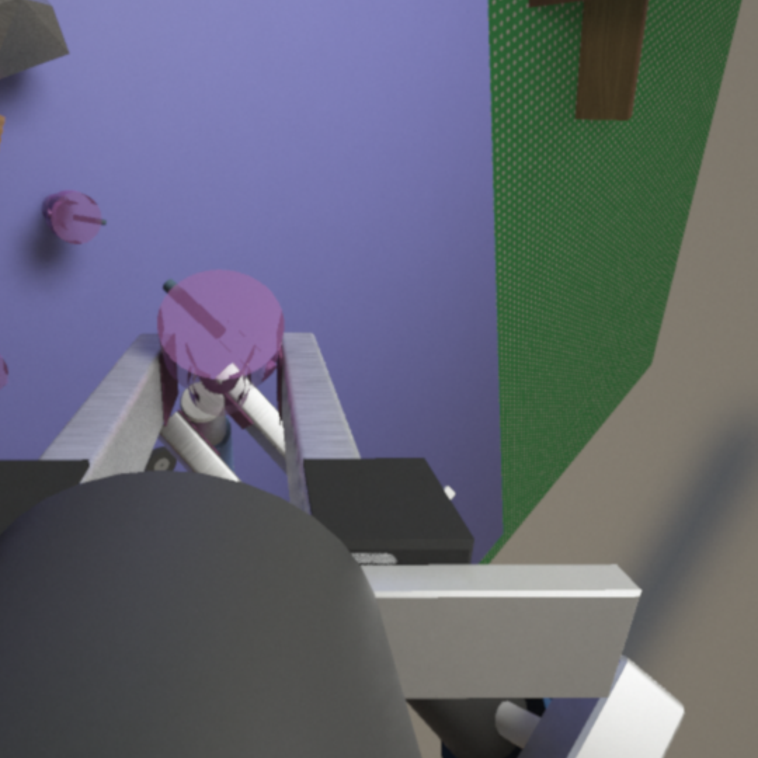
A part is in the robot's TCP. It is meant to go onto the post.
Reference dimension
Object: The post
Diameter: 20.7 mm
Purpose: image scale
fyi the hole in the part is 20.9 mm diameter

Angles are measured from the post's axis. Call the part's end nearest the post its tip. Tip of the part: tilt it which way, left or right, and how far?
3° to the right

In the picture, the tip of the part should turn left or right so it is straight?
right

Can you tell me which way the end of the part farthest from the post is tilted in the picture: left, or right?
Right

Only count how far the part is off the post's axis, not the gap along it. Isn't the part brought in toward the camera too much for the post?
Yes

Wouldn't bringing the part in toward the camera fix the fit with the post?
No

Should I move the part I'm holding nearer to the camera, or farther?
I should move it farther.

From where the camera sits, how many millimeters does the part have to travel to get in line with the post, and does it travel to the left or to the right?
8.4 mm, to the left

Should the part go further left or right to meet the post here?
left
